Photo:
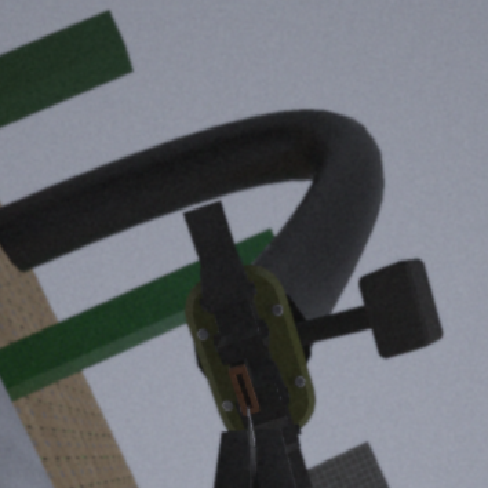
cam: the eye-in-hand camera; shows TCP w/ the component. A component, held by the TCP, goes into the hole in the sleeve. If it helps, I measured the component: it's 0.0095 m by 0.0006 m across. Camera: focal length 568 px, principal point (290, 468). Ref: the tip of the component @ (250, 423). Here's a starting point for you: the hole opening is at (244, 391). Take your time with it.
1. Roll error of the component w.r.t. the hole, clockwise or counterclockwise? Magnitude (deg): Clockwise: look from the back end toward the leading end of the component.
clockwise, 8°

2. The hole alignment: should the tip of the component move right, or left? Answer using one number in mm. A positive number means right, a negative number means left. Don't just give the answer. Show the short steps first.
Leading end at (250, 423), hole at (244, 391)
Gap along the axis ≈ 17.5 mm
Pushed straight in, it lands at (249, 409)
Its miss has a component of 5.1 px right
Scale that way ≈ 3.41 px/mm
Offset = 5.1 / 3.41 = 1.5 mm
=> -1.5

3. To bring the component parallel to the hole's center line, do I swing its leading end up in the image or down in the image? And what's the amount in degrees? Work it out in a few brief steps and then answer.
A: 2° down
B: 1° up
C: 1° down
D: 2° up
Leading end at (250, 423)
30 mm back along its center line: (252, 460)
If it were straight, that would be at (252, 456)
The difference has a component of 3.8 px down in the image
At about 4.41 px/mm, that's 3.8 / 4.41 = 0.9 mm
Its back end leans asin(0.9 / 30) = 2° that way, so its leading end points up in the image
=> A

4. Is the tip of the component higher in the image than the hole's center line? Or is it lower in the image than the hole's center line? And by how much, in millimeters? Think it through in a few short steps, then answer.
Leading end at (250, 423), hole at (244, 391)
Gap along the axis ≈ 17.5 mm
Pushed straight in, it lands at (249, 409)
Its miss has a component of 18.0 px down in the image
Scale that way ≈ 3.36 px/mm
Offset = 18.0 / 3.36 = 5.4 mm
=> lower, 5.4 mm

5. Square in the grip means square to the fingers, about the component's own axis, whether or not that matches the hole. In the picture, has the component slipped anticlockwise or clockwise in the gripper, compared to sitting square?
anticlockwise

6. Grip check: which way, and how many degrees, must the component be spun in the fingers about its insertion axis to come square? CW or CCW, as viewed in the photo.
CW 7°
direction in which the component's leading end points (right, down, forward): [-0.08, -0.34, 0.94]
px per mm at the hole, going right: 3.4
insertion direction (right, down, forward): [-0.08, -0.32, 0.95]
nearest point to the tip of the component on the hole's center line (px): (244, 403)
